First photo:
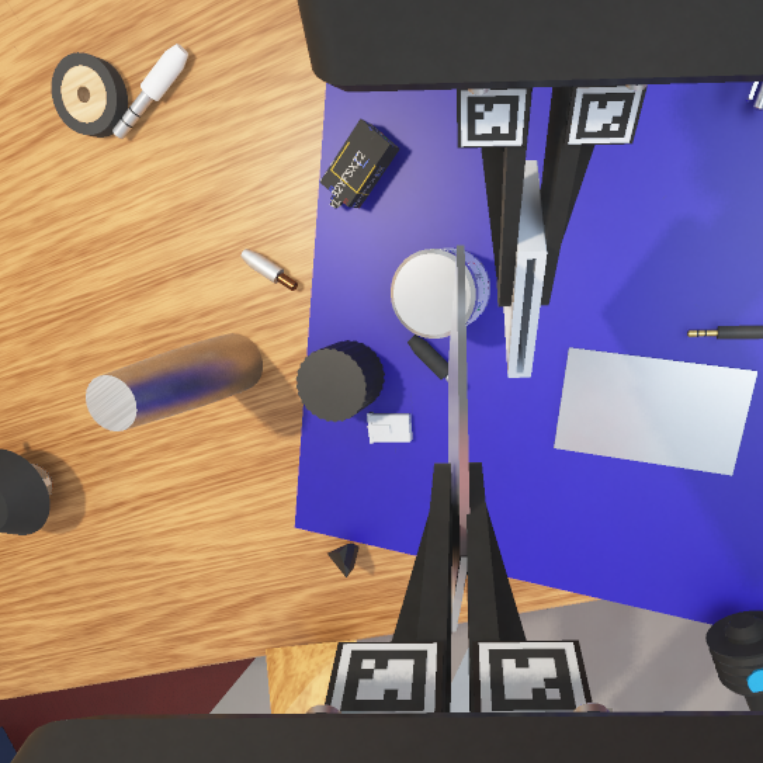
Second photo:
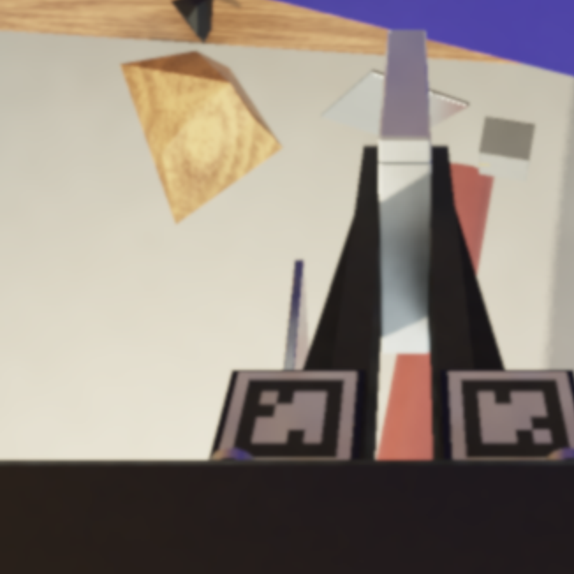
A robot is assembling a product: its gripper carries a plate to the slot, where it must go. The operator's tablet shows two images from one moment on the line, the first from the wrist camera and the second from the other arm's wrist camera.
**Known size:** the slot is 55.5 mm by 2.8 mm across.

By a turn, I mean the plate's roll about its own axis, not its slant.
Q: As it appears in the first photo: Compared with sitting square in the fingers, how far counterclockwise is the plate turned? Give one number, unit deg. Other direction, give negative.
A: -4

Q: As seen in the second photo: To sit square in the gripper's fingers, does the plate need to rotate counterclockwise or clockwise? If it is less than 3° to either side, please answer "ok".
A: clockwise

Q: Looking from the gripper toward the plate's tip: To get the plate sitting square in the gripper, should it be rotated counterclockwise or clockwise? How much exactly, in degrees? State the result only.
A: 4° counterclockwise
